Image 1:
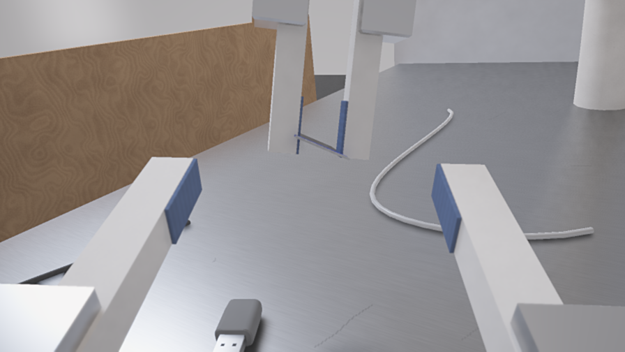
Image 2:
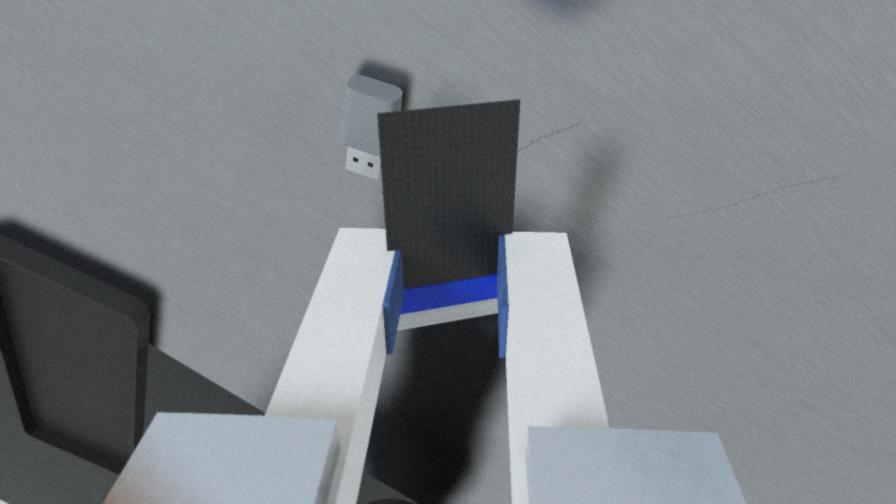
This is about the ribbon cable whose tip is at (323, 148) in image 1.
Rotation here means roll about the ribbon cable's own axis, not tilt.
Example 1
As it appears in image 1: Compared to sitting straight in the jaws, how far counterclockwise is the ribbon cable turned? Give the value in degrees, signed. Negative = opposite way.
-18
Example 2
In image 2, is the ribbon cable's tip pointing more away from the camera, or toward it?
Away
